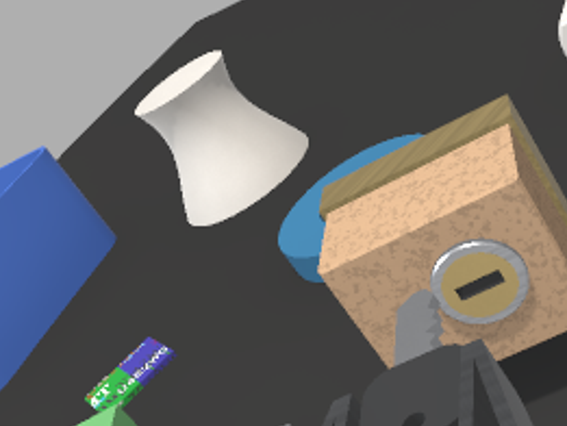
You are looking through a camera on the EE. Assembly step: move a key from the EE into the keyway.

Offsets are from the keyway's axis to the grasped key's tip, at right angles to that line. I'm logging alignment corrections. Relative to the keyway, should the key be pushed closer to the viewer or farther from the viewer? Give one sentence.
It should be pushed farther from the viewer.
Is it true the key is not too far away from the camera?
Yes
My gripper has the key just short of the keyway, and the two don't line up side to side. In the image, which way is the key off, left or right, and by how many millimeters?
Left, 10.9 mm
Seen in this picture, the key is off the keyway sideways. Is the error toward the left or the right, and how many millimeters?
Toward the left, 10.9 mm
